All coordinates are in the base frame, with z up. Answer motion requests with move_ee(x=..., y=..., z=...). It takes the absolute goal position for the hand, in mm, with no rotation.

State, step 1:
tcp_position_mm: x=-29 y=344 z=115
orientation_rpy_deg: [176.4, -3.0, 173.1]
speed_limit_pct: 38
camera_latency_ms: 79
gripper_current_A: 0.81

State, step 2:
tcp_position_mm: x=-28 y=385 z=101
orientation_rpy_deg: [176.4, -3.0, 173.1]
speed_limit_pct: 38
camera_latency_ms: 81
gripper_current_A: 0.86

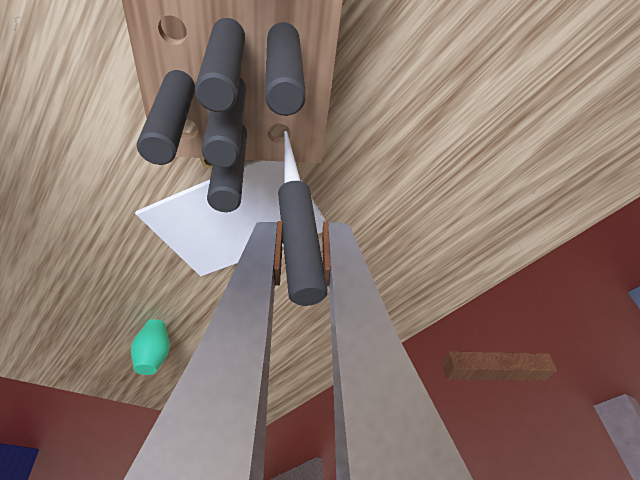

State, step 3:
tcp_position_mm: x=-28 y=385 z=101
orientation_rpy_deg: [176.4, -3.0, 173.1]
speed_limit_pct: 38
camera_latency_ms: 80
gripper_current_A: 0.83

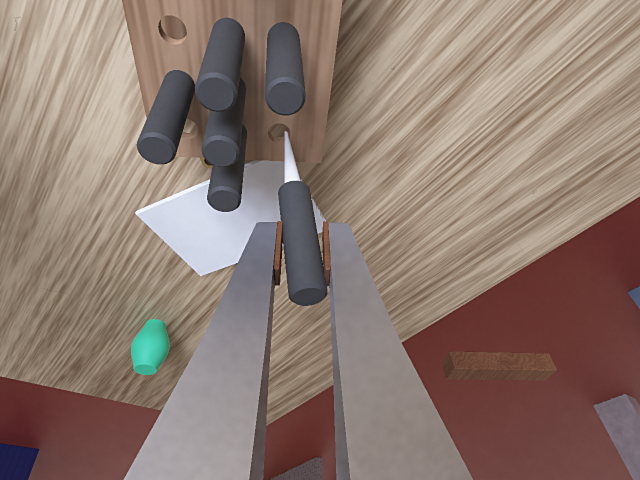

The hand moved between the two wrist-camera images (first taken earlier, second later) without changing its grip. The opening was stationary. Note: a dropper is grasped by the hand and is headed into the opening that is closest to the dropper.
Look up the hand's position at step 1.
x=-29 y=344 z=115

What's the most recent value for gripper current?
0.83 A

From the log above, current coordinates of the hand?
x=-28 y=385 z=101
